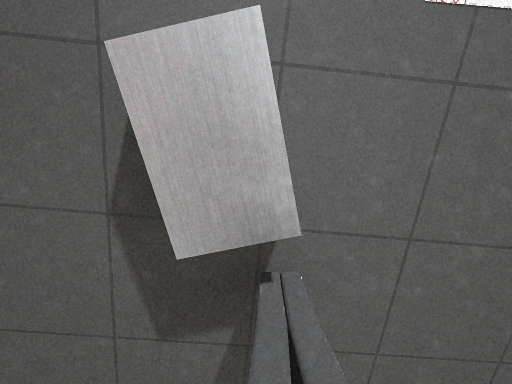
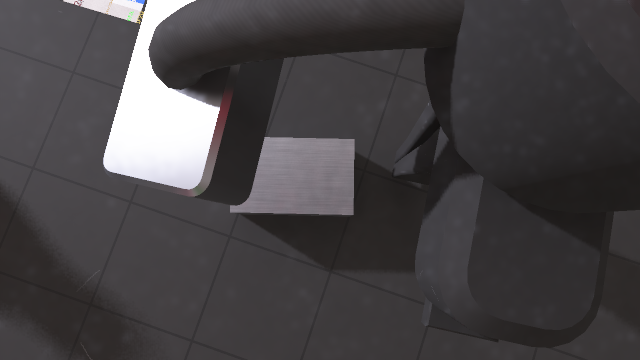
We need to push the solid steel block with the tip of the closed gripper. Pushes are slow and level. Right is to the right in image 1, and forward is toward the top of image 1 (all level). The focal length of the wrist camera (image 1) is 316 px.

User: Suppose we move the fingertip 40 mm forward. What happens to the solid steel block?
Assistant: It slides, and turns counterclockwise by about 15° (seen from above).

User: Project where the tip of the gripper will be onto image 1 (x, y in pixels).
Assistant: (282, 195)
